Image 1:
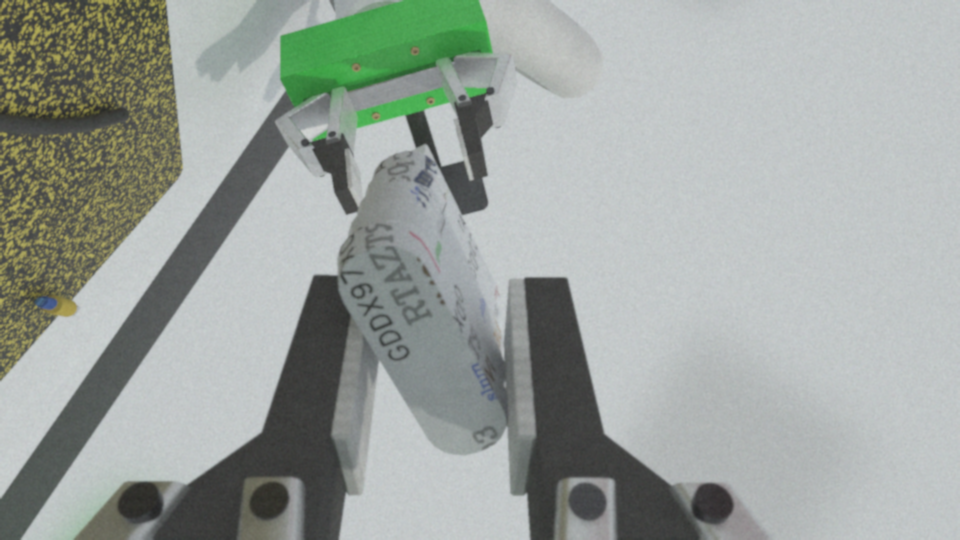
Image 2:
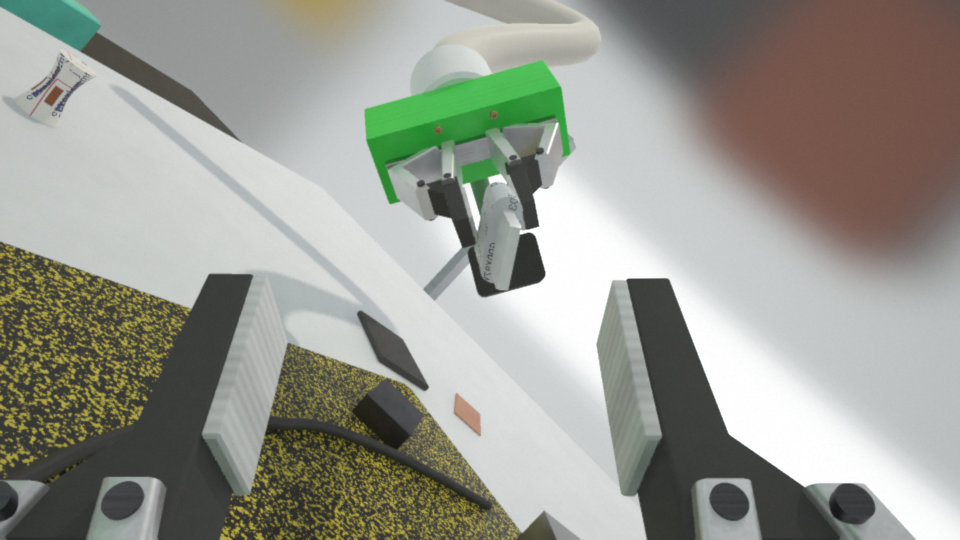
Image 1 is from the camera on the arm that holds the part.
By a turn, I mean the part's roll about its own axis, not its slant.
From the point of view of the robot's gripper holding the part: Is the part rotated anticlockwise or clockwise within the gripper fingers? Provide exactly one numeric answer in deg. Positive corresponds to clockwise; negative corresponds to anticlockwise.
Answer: -25.3
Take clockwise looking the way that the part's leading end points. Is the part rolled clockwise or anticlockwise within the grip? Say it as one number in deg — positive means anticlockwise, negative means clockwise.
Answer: 25.3
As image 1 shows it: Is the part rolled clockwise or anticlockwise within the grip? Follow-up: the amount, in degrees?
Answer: Anticlockwise, 25.3°
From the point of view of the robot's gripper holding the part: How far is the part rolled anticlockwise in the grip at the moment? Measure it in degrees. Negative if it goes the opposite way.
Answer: 25.3
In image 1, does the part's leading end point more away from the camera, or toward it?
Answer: Away
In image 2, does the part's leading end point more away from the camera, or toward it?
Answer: Toward
